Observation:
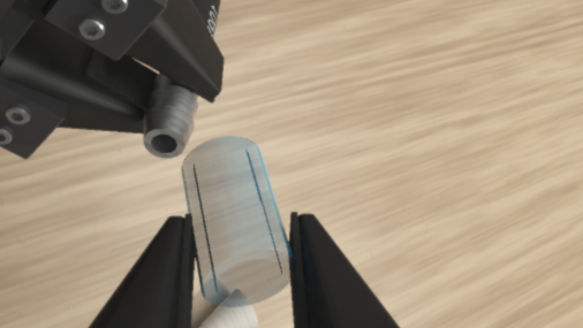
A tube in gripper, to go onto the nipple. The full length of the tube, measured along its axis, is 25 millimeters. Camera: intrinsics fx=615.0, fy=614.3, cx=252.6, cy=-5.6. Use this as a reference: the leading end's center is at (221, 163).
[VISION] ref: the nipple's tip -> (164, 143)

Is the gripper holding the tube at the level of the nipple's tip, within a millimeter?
no

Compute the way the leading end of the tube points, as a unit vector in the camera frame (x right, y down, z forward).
[-0.22, -0.56, 0.80]

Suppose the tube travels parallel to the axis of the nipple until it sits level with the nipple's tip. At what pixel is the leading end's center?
(224, 142)

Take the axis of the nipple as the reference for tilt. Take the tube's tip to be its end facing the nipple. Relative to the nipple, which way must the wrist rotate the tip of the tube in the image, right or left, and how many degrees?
Right, 16 degrees

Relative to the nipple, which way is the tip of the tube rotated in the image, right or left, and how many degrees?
Left, 16 degrees

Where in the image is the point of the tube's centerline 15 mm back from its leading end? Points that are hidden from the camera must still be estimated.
(236, 227)

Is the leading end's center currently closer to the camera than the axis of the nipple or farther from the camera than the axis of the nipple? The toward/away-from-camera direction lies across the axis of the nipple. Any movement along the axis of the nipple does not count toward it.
closer

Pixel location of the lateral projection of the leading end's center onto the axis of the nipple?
(159, 164)

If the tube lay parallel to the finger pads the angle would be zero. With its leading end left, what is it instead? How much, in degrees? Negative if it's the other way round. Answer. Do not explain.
12

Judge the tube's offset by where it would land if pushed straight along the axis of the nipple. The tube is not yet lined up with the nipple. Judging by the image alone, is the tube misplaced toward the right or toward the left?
Toward the right

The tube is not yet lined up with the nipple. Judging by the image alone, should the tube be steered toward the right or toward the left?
Toward the left
